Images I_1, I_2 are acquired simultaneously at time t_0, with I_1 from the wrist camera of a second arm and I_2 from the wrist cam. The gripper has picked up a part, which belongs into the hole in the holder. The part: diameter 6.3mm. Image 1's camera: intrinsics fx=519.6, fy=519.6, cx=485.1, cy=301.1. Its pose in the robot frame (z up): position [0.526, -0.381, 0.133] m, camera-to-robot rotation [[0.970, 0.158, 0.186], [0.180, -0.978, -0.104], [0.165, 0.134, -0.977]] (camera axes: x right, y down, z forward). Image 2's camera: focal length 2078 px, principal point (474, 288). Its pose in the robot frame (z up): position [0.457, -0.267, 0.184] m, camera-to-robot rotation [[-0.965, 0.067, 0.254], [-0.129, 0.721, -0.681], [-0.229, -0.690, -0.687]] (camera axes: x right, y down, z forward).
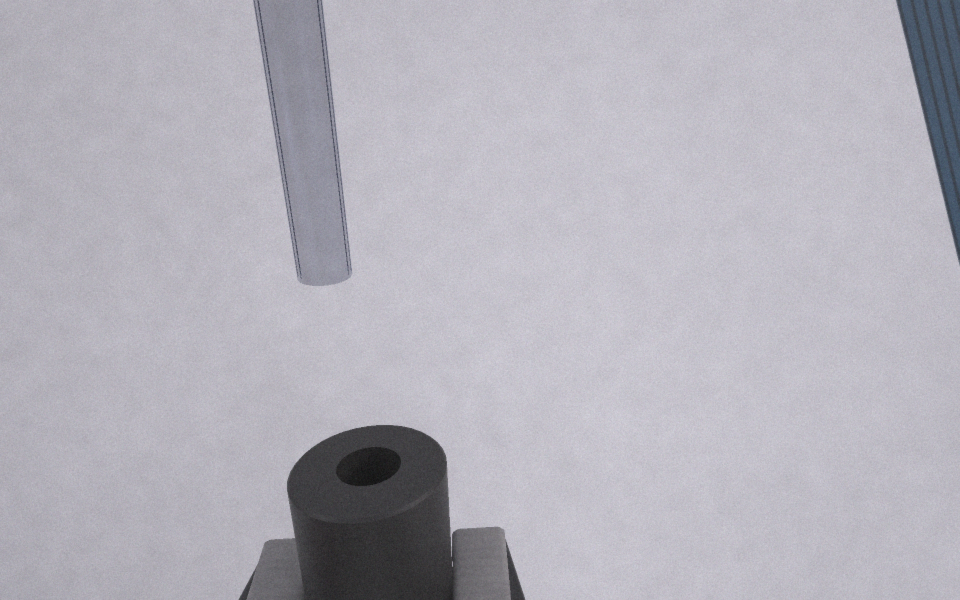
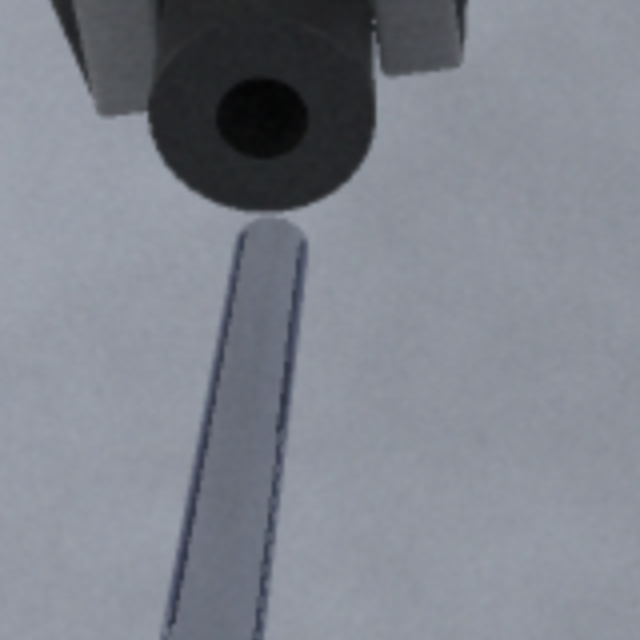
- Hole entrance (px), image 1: (368, 465)
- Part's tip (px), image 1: (325, 275)
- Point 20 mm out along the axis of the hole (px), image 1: (355, 335)
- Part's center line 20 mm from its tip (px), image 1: (301, 96)
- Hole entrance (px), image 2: (262, 118)
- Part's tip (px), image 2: (271, 250)
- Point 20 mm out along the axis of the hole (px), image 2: (256, 226)
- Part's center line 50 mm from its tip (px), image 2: (219, 589)
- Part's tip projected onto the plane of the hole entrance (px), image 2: (279, 90)
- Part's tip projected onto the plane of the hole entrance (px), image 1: (349, 478)
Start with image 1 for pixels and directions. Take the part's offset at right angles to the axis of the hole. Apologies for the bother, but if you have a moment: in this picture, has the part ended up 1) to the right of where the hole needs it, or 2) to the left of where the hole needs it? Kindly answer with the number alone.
2
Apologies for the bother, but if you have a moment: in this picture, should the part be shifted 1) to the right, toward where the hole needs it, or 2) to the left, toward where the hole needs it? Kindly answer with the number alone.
1
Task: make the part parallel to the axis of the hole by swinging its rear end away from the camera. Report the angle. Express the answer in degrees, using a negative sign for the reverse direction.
+7
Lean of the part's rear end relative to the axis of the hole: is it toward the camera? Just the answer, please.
Yes
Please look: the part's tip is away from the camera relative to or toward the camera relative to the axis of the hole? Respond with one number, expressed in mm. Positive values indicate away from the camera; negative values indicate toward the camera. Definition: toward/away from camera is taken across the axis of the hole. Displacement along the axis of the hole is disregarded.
-2
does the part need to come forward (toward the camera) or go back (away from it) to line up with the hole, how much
back, 2 mm
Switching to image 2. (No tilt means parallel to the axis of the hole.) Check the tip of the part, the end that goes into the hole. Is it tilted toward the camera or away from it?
Away from it
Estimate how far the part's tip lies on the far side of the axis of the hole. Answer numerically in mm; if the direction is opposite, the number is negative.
-3
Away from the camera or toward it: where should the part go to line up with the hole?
Away from it
